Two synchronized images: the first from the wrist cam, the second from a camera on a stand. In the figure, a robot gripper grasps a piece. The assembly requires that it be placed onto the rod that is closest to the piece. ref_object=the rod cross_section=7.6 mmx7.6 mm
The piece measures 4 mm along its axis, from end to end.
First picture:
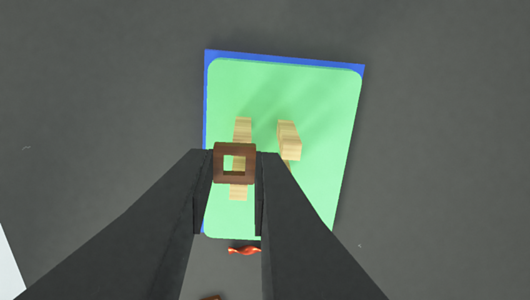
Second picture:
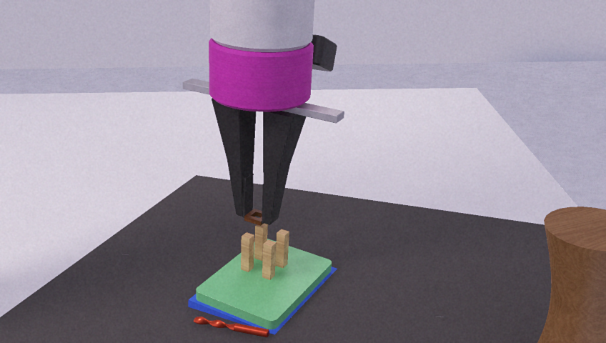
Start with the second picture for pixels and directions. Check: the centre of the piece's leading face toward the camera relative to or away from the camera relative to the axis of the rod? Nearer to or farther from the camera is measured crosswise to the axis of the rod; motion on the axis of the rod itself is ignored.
toward

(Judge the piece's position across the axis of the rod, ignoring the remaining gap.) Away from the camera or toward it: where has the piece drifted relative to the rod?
Toward it

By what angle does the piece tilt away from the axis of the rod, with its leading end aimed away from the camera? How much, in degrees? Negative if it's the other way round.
0.3

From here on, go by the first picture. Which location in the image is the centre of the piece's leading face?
(234, 161)

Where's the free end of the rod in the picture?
(241, 148)

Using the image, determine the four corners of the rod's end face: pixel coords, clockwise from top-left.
(232, 138), (251, 140), (250, 157), (231, 155)

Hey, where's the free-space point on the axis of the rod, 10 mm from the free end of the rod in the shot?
(240, 157)

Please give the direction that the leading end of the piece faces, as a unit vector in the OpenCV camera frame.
[-0.04, -0.38, 0.92]

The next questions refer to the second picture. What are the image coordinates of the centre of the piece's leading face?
(257, 219)

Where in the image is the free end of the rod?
(261, 225)

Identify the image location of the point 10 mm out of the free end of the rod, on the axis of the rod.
(261, 214)

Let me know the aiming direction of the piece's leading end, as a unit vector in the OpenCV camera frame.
[-0.07, 0.90, 0.42]

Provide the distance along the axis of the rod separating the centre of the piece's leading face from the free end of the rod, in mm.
6.2 mm

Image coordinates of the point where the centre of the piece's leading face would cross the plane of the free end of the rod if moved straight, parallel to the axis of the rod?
(257, 225)

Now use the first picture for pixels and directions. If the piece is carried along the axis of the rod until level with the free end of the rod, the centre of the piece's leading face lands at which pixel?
(235, 154)
